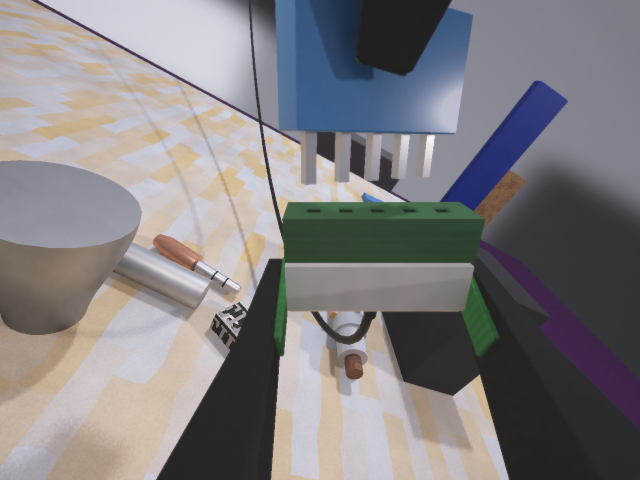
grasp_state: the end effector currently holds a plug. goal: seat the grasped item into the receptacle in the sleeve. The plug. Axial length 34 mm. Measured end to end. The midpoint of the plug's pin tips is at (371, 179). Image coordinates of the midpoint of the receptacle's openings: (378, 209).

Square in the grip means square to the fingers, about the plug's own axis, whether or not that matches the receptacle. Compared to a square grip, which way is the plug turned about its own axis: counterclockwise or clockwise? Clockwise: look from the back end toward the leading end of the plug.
counterclockwise
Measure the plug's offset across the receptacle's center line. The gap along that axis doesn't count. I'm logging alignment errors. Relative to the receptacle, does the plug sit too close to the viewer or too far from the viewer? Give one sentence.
It sits too close to the viewer.
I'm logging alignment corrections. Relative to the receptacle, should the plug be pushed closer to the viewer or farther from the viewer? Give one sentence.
It should be pushed farther from the viewer.
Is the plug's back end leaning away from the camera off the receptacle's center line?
yes
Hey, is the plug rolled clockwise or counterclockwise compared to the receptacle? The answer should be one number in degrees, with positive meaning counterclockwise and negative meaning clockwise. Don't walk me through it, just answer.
28
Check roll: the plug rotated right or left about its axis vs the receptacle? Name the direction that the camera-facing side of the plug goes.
right
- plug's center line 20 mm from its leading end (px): (377, 83)
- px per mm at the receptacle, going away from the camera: 1.2
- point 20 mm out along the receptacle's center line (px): (385, 123)
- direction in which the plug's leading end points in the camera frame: [-0.01, 0.95, 0.32]
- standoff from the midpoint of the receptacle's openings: 7.9 mm
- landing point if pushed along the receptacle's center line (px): (369, 212)
